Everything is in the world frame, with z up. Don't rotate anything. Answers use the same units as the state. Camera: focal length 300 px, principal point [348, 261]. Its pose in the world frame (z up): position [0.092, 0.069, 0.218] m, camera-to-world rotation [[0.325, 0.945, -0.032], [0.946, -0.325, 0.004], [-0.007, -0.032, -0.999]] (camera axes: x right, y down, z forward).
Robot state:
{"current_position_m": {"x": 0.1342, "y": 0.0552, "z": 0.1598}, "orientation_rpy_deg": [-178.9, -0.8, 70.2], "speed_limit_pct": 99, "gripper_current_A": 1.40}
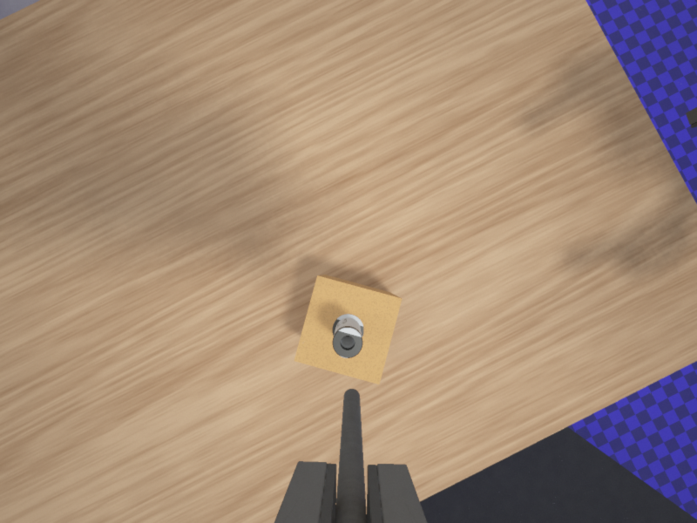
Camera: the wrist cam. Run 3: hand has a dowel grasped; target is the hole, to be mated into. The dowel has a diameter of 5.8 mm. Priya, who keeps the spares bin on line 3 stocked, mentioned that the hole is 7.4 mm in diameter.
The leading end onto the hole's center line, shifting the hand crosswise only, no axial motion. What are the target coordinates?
{"x": 0.1254, "y": 0.0561, "z": 0.1598}
